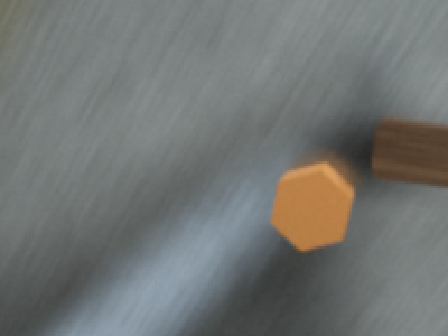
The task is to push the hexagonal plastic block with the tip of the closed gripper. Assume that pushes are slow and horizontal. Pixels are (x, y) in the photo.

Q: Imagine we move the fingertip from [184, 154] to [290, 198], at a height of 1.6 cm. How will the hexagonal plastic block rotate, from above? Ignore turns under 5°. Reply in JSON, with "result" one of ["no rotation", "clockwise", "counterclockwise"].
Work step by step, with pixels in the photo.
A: In the photo, it goes mostly right.
The center of mass is at [313, 205].
The push's line passes through the center of mass.
Pushing right, through the center of mass, slides it with almost no turn.
Answer: {"result": "no rotation"}
